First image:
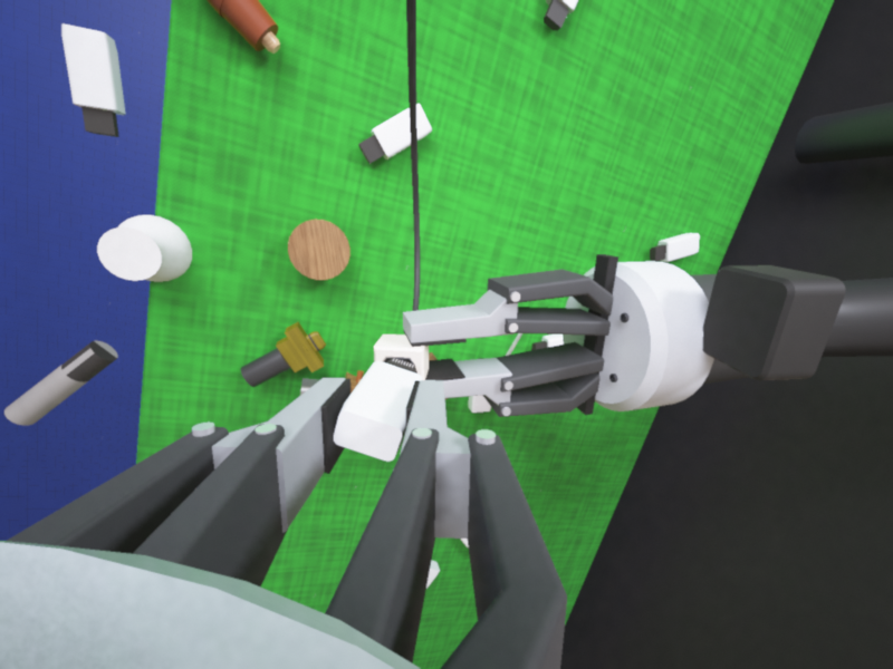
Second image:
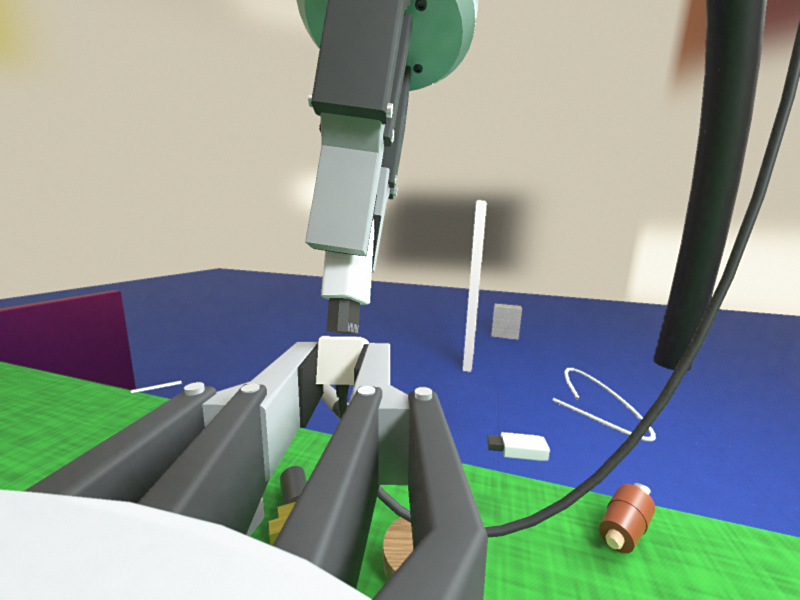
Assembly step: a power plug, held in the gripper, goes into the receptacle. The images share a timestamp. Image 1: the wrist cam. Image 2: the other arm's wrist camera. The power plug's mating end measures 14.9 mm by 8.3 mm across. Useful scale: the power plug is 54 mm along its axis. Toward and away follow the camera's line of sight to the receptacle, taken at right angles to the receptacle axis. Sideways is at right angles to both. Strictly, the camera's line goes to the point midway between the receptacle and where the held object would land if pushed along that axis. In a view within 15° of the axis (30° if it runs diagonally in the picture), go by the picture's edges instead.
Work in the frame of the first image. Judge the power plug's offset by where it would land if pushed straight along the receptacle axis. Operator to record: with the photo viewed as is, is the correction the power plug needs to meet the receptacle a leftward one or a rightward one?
Leftward

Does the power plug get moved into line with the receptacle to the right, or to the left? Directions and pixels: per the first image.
left

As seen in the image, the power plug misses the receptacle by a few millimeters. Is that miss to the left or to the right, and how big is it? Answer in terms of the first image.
To the right, 1.9 mm

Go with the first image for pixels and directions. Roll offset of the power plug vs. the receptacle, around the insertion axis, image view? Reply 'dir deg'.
cw 17.1

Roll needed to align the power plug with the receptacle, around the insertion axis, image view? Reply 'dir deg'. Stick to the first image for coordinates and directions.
ccw 17.1
